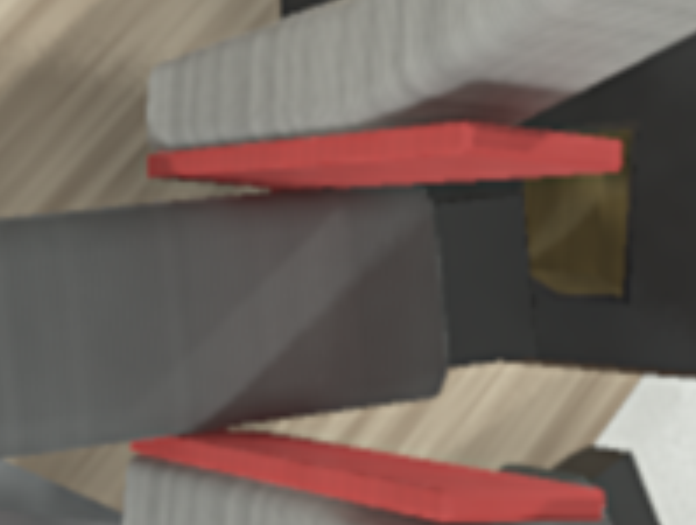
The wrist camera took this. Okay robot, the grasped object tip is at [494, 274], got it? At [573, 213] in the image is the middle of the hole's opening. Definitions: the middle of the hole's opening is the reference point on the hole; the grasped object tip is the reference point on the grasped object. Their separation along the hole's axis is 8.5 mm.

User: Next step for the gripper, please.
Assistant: Tilt the grasped object's tail end 10° up in the image and 10° toward the camera, pivoting on its tip. Move the grasped object 5.4 mm up in the image and 1.3 mm away from the camera. Then guide it straight in.
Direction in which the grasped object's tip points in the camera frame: [0.96, -0.10, 0.27]
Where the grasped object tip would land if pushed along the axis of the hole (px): [578, 281]
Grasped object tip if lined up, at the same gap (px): [489, 205]
